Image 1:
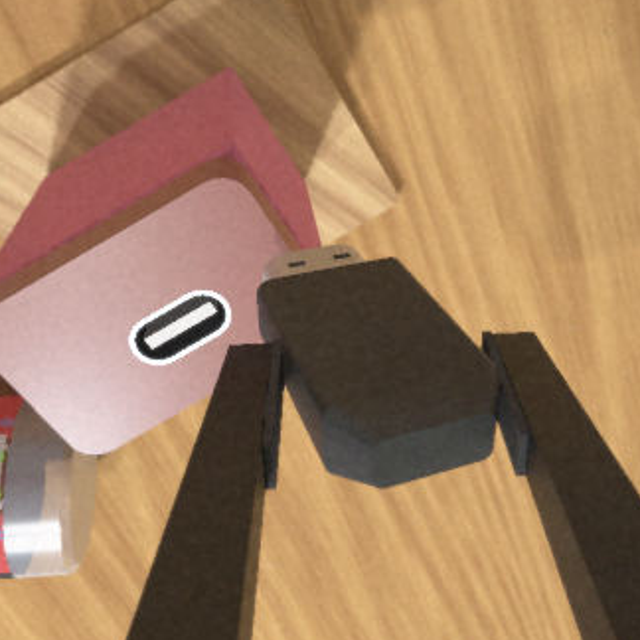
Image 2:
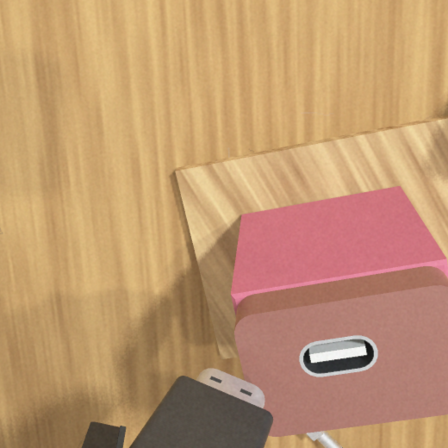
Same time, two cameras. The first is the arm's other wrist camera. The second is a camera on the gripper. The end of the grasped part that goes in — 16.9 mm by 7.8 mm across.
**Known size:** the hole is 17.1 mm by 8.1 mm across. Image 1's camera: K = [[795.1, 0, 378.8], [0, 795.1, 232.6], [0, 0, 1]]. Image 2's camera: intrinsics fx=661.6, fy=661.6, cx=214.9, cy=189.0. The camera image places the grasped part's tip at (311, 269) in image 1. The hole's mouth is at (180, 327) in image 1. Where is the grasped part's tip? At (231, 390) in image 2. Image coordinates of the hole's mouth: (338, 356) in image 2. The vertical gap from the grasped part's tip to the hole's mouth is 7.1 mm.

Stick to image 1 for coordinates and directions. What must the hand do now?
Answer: Swing the grasped part's tail end 12 degrees left, pivoting on its tip. Turn it 28 degrees counterclockwise, as seen from its tail end. Move the grasped part 22.4 mm left and 13.7 mm away from the camera. Then slide it straight in.
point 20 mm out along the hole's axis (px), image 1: (173, 394)
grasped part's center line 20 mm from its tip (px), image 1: (353, 329)
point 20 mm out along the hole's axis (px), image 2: (347, 406)
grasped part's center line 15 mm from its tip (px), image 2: (213, 424)
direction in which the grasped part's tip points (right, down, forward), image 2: [0.27, -0.20, 0.94]
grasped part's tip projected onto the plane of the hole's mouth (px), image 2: (232, 373)
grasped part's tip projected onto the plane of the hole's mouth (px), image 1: (307, 251)
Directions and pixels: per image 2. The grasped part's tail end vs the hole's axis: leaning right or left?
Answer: left
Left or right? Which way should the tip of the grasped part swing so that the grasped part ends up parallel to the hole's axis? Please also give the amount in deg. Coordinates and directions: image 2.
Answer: 11 degrees left
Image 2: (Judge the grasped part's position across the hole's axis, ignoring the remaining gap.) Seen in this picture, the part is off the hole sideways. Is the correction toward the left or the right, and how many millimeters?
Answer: Toward the right, 25.8 mm
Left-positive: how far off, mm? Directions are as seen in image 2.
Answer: 25.8 mm
